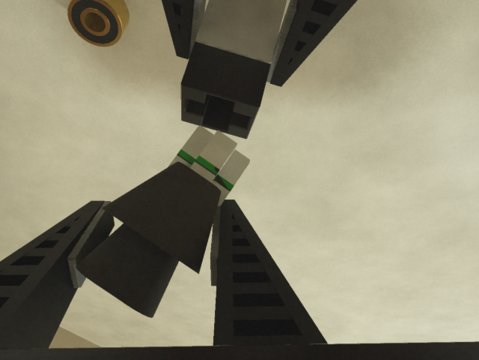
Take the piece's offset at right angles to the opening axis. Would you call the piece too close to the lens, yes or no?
Yes

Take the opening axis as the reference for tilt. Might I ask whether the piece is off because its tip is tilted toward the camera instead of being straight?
Yes

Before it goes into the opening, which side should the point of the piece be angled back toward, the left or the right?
It should be angled back toward the left.

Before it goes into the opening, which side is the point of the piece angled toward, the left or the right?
It's angled toward the right.

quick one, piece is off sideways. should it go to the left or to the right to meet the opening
to the left
